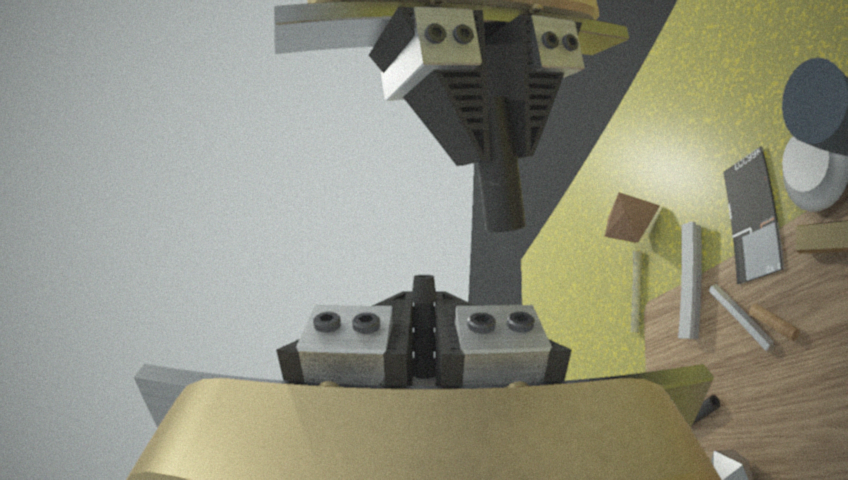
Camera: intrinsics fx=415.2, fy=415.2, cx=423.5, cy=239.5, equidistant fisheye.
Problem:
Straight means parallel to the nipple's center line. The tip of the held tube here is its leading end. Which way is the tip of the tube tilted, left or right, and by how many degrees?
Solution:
Right, 8 degrees
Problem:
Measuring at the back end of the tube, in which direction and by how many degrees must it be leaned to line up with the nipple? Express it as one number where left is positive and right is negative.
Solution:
-8°
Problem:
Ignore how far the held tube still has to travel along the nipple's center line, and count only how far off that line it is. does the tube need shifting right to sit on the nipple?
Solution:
no
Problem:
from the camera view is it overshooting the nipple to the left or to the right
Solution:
to the right
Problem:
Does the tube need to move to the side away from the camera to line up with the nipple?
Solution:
No
